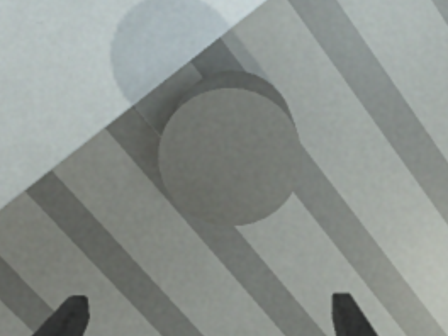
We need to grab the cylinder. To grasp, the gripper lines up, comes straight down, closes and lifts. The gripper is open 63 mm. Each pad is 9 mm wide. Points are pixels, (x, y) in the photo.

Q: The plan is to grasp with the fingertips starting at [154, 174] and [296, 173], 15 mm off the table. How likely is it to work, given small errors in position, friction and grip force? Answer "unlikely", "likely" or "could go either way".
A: could go either way
